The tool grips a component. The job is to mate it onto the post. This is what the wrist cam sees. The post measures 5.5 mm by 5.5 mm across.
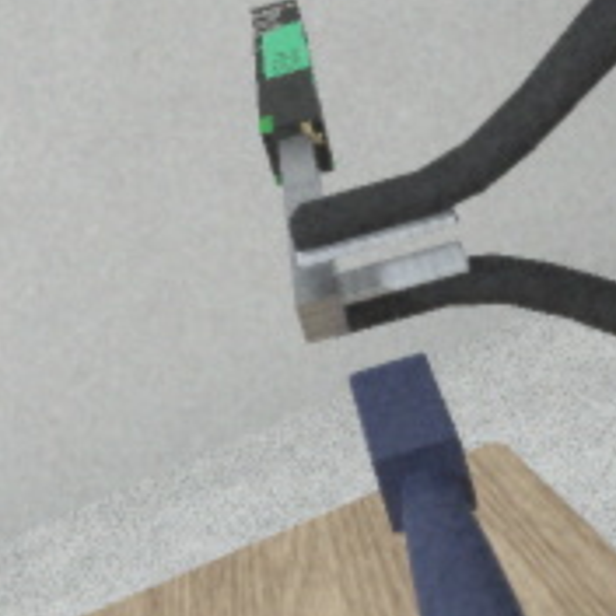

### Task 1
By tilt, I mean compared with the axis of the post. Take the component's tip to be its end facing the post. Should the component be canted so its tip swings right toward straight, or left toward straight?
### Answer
Right
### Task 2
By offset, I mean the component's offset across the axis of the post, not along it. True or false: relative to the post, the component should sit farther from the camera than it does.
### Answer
False
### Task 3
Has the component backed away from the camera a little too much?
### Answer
Yes
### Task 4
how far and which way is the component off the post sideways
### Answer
7.0 mm right
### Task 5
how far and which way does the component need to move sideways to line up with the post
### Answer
7.0 mm left
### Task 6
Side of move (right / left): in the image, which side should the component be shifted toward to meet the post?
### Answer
Left
